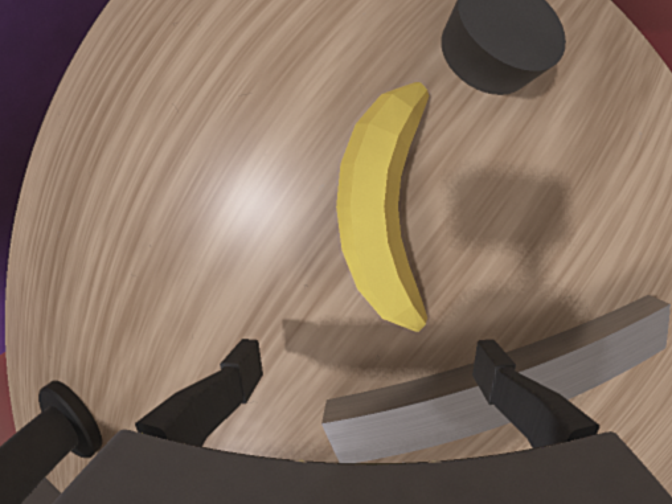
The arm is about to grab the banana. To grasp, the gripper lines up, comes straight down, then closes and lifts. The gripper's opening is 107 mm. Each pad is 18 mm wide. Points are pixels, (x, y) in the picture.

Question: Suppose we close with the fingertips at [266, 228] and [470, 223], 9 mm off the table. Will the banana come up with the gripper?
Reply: Yes.
